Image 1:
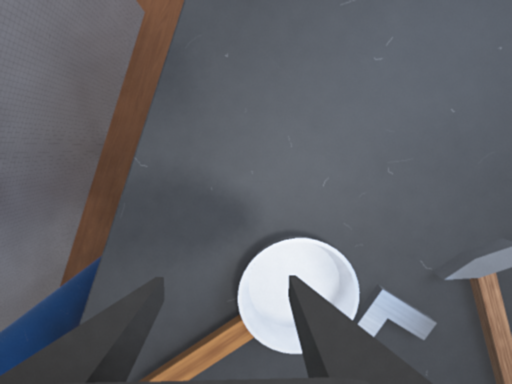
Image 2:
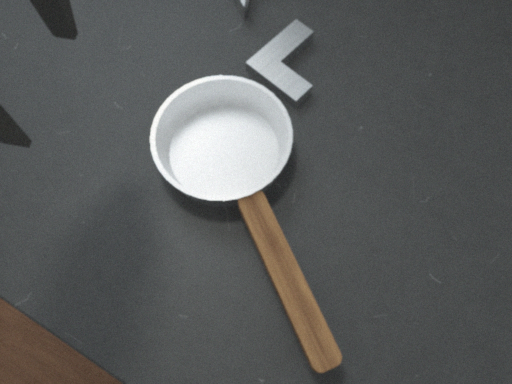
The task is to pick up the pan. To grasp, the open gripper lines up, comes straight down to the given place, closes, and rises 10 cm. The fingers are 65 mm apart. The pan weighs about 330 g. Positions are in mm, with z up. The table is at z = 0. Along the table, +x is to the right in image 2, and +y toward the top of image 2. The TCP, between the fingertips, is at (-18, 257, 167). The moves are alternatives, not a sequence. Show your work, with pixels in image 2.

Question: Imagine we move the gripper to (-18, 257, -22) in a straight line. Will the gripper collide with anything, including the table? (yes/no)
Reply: Path of the gripper's tip: (44, 86) to (134, 210)
Height above the table: 167 mm to -22 mm
After 168 mm, a finger hits the table at (133, 167).
Answer: yes

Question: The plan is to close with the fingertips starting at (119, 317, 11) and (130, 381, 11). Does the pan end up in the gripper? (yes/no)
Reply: Open fingertips: (285, 134) and (295, 74)
Their height above the table: 11 mm
Way in: a finger hits the pan at (290, 123).
Answer: no
